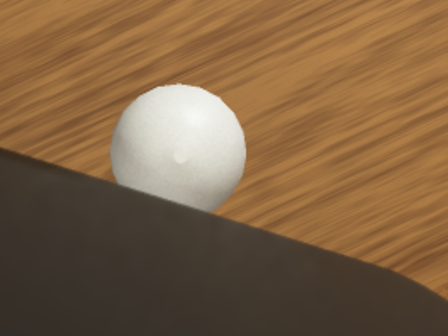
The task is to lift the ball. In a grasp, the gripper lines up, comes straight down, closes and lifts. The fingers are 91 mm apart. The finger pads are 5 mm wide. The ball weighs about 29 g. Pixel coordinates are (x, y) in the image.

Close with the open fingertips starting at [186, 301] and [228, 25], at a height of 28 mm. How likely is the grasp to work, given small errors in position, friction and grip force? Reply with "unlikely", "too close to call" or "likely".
too close to call
